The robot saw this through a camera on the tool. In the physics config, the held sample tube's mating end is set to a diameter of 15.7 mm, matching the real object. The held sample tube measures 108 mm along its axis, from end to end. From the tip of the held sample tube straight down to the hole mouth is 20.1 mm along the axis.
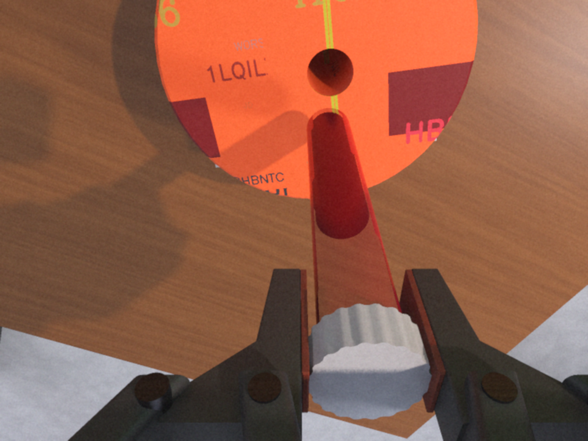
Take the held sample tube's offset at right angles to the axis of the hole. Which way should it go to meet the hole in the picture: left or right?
Right

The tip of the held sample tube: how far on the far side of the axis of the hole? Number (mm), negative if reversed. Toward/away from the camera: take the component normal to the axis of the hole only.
13.3

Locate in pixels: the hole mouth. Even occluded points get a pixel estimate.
(330, 73)

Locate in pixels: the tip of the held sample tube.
(328, 128)

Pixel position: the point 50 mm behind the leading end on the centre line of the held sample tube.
(339, 198)

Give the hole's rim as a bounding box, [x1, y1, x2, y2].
[307, 48, 353, 96]

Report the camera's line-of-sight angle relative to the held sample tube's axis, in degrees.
21.7 degrees

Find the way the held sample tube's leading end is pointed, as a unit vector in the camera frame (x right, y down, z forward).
[0.00, -0.57, 0.82]

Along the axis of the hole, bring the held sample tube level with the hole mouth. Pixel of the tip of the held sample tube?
(325, 109)

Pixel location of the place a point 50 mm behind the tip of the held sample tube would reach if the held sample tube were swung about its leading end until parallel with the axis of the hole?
(339, 199)
